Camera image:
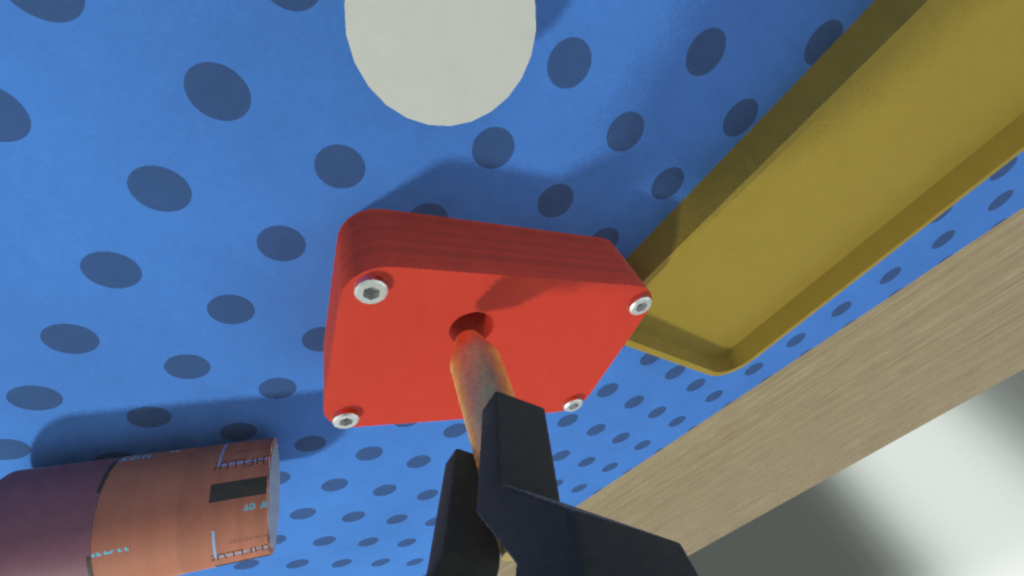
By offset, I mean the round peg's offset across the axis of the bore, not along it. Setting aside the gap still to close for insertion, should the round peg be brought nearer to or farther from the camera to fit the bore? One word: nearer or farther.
farther

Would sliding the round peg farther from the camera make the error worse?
No

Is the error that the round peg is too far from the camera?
No

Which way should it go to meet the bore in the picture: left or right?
Right

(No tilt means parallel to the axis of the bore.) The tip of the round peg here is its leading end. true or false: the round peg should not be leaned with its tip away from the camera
false
